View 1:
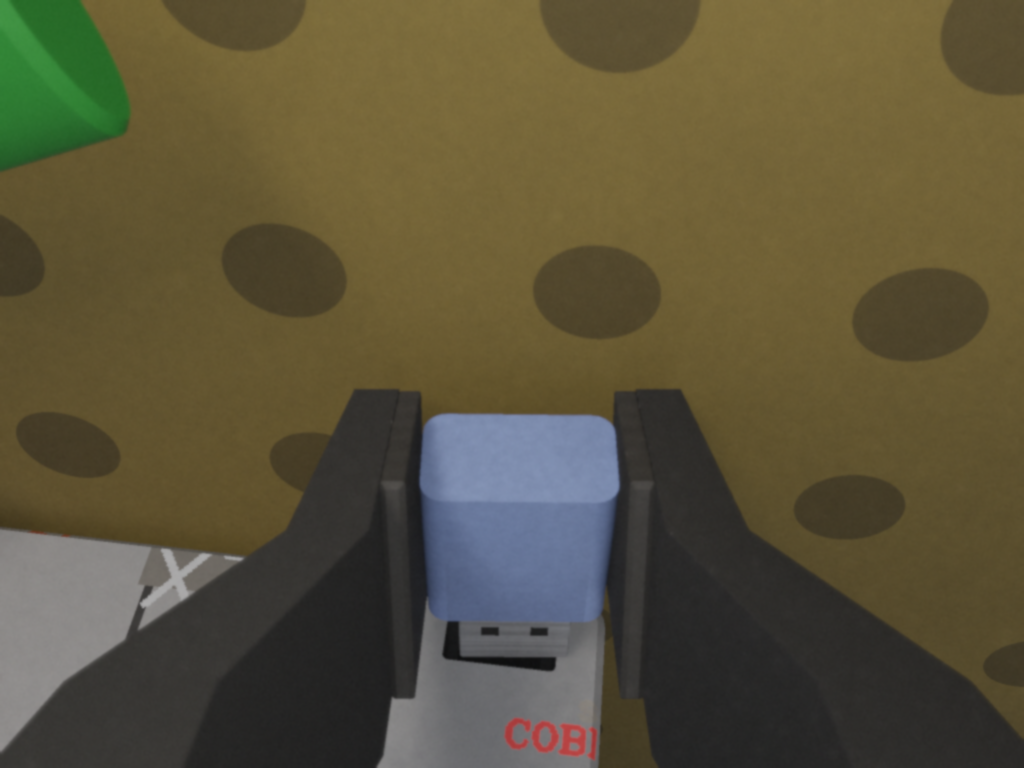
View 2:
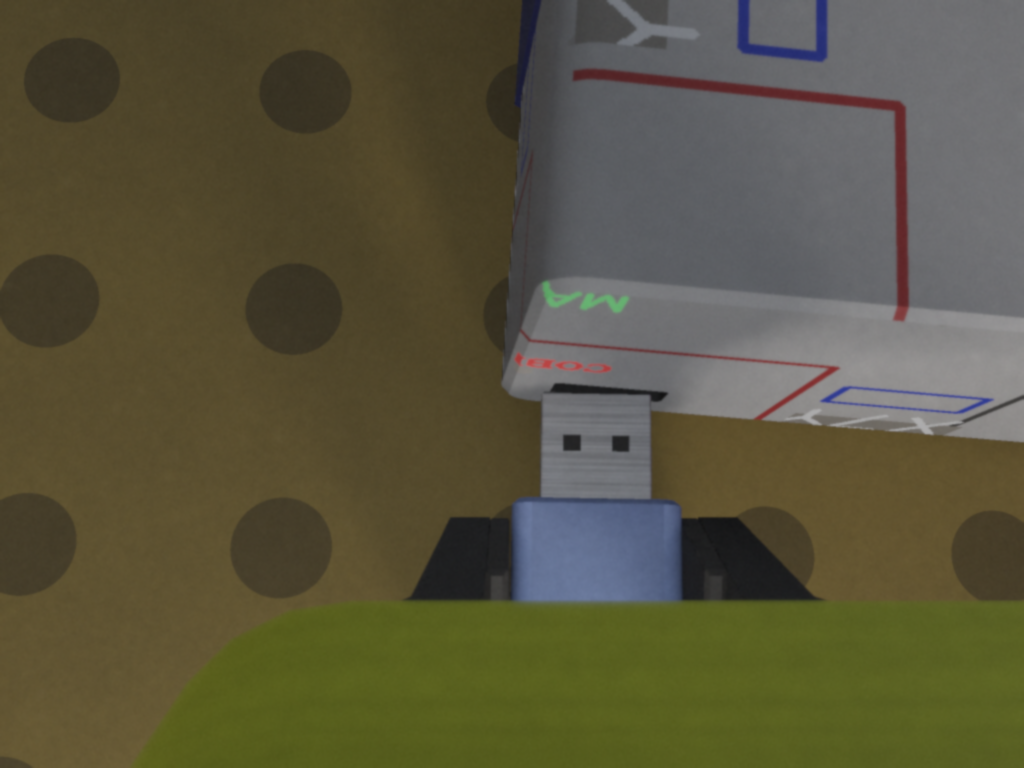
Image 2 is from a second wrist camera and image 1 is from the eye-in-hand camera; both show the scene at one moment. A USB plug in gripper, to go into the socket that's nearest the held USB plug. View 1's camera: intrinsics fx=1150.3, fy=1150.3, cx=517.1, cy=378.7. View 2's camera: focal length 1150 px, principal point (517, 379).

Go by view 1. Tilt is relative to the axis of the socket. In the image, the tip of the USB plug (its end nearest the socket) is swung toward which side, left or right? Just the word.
right
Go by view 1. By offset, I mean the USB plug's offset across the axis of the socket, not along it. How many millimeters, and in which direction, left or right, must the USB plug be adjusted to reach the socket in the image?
1.4 mm, left
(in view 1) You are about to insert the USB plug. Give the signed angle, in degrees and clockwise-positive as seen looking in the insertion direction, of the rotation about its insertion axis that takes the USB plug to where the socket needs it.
+6°
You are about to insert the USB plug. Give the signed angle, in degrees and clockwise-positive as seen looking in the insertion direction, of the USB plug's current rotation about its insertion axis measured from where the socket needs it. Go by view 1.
-6°
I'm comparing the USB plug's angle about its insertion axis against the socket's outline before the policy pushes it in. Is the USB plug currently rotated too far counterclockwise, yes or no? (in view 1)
Yes.
